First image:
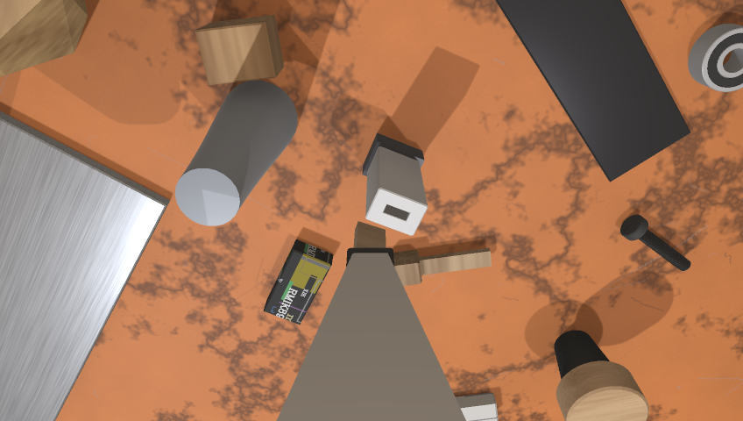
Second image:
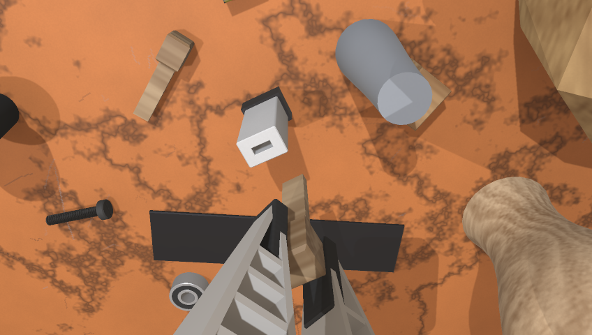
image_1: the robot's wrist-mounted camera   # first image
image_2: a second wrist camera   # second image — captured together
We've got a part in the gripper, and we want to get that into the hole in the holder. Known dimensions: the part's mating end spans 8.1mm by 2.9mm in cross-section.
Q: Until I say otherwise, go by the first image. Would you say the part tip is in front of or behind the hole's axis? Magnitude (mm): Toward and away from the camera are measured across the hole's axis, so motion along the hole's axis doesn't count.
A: in front, 9.9 mm

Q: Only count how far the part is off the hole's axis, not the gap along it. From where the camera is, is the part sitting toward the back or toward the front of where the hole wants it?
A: front

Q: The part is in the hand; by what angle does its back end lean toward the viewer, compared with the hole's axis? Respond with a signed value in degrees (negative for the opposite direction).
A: 0

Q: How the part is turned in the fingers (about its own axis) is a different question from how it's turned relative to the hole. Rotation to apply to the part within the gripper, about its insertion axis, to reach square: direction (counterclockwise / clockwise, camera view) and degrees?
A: counterclockwise, 20°

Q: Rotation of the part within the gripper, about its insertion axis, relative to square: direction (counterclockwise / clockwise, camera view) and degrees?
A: clockwise, 20°

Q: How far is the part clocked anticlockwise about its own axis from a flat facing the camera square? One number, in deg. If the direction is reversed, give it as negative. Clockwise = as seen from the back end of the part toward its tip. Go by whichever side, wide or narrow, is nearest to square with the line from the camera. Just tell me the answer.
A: -18
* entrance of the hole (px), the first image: [396, 212]
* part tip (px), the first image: [370, 229]
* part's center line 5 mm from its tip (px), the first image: [370, 238]
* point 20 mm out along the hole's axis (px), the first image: [398, 242]
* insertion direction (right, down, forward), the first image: [0.01, -0.45, 0.89]
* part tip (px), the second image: [294, 181]
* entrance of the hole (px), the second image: [262, 147]
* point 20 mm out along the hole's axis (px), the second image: [259, 170]
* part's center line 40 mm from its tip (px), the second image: [296, 254]
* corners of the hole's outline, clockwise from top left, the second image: [251, 148], [269, 140], [273, 147], [254, 155]
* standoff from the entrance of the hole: 29.0 mm
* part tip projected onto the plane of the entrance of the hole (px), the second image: [293, 147]
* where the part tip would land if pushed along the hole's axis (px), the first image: [371, 186]
